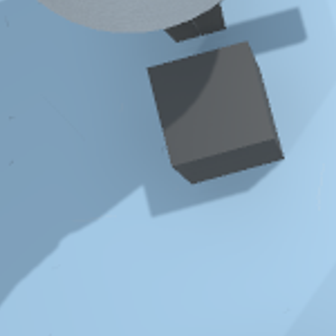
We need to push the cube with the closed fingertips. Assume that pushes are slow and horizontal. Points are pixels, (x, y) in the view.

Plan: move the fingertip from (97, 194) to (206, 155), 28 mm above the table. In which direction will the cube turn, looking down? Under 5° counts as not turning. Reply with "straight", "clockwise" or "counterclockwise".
counterclockwise
